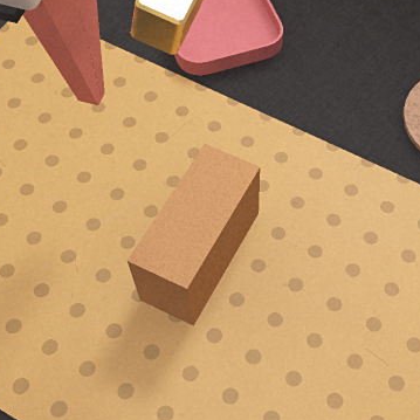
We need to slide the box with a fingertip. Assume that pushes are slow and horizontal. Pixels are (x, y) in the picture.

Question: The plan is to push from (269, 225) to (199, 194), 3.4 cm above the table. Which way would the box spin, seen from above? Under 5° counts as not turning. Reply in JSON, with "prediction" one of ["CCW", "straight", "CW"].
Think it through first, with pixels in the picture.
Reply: In the picture, it goes mostly left.
The center of mass is at (199, 234).
The push's line passes above the center of mass.
Pushing left, above the center of mass, turns it counterclockwise.
Answer: {"prediction": "CCW"}
